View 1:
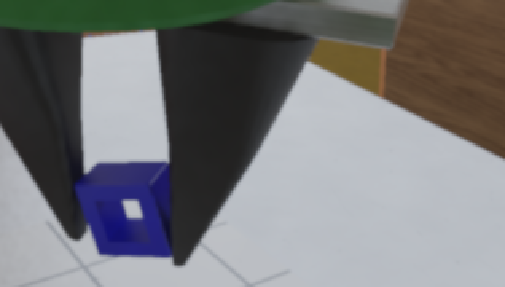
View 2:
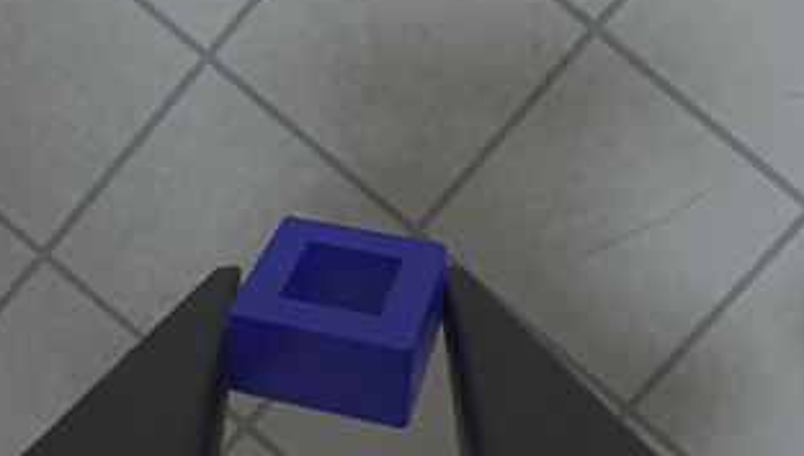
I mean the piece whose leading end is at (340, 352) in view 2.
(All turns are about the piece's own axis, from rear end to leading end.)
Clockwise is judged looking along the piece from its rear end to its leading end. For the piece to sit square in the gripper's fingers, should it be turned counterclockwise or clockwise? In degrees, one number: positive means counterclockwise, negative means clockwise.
+16
